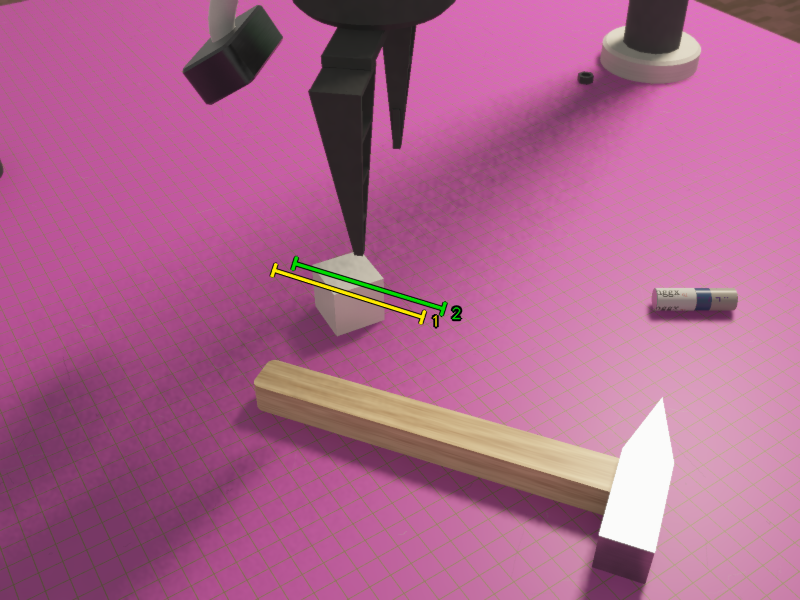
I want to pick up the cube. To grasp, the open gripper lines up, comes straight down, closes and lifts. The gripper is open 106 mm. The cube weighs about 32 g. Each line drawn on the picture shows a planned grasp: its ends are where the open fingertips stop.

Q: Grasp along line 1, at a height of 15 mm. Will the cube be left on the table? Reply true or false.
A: false
